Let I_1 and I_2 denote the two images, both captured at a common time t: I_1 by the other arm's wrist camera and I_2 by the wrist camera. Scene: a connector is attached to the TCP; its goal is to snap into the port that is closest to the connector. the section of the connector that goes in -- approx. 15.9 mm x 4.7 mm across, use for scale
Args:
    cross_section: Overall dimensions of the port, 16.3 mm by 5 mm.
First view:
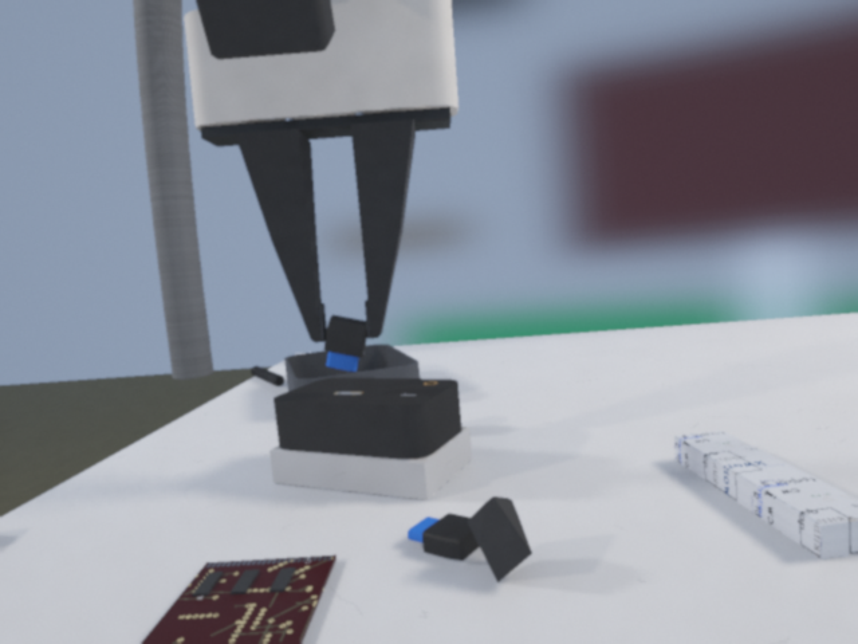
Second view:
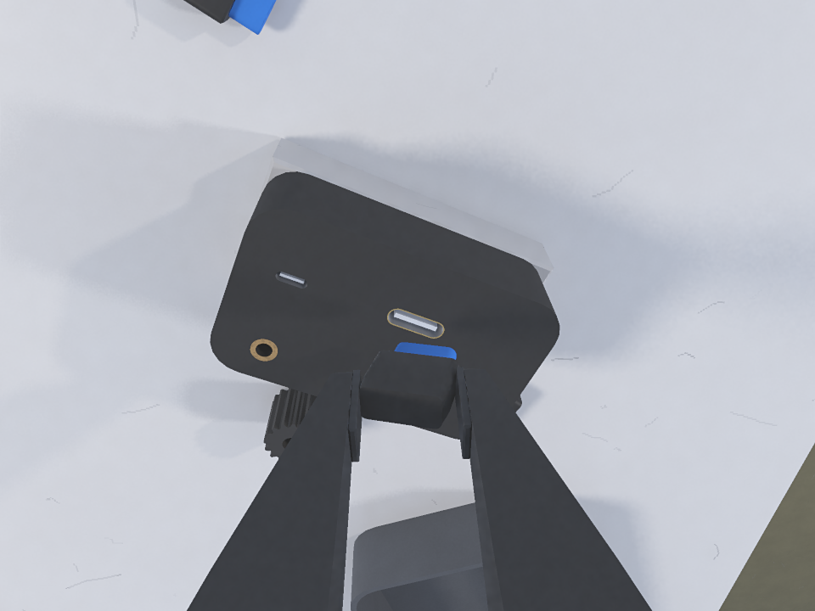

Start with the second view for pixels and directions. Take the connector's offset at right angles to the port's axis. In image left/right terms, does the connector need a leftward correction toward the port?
Yes

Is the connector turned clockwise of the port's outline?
No.

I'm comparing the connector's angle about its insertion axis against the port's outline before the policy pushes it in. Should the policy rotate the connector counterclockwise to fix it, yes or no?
No.

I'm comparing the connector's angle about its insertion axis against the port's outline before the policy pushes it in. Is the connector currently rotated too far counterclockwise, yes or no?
Yes.

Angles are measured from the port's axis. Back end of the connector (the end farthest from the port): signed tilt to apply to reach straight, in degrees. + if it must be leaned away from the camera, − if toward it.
9°

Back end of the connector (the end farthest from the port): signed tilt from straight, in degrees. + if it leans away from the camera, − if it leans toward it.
-9°

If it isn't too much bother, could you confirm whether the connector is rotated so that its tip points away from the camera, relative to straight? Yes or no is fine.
Yes

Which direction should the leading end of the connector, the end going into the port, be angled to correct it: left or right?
left

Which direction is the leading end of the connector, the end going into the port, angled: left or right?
right

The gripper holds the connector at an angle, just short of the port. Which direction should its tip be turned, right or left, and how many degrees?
Left, 16 degrees
